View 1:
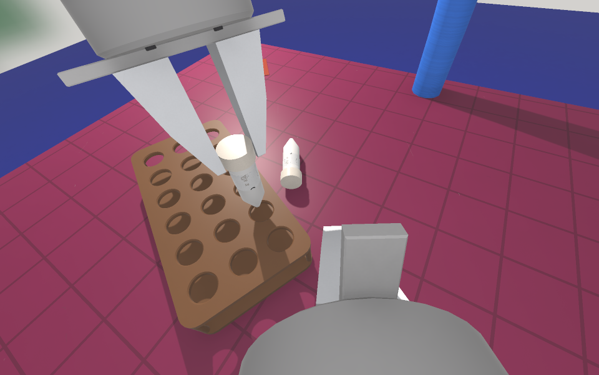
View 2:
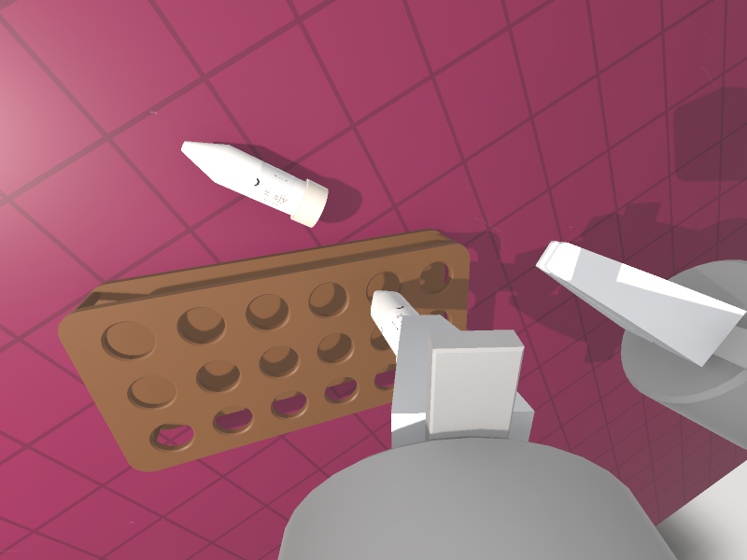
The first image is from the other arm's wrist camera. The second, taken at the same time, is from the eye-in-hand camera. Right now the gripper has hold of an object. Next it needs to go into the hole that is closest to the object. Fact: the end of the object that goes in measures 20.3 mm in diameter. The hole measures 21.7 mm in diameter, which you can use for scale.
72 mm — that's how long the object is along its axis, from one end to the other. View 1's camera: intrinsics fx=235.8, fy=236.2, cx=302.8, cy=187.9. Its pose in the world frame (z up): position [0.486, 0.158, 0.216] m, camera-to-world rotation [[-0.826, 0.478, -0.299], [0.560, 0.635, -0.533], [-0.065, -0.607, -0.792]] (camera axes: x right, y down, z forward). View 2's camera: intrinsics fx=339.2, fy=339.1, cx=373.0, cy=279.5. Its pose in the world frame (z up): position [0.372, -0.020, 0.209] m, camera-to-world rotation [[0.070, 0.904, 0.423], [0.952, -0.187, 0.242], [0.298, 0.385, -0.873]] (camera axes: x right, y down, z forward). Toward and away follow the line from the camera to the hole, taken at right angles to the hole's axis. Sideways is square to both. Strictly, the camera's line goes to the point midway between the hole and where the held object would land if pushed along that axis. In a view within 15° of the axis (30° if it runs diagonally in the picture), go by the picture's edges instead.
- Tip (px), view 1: (257, 204)
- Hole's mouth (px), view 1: (261, 210)
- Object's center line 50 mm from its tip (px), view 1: (242, 168)
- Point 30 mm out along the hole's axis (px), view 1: (253, 190)
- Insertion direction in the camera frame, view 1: [0.06, 0.61, 0.79]
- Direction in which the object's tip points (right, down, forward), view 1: [0.06, 0.60, 0.80]
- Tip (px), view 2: (377, 294)
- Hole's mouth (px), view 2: (385, 289)
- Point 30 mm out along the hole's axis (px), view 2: (404, 313)
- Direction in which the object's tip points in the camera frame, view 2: [-0.31, -0.39, 0.87]
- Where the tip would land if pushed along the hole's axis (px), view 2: (376, 292)
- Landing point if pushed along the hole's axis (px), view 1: (258, 206)
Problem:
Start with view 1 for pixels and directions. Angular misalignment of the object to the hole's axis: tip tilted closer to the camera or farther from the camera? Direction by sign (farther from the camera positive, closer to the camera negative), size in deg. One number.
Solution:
1
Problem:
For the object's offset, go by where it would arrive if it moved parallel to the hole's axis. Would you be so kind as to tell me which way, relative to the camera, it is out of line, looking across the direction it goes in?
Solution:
Away from the camera
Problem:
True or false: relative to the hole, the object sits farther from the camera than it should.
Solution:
True
